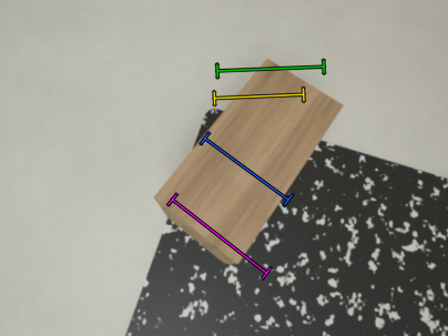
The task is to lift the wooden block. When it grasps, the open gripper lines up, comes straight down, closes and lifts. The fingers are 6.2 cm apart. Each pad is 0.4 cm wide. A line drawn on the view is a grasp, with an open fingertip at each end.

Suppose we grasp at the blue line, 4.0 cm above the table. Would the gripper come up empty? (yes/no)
no
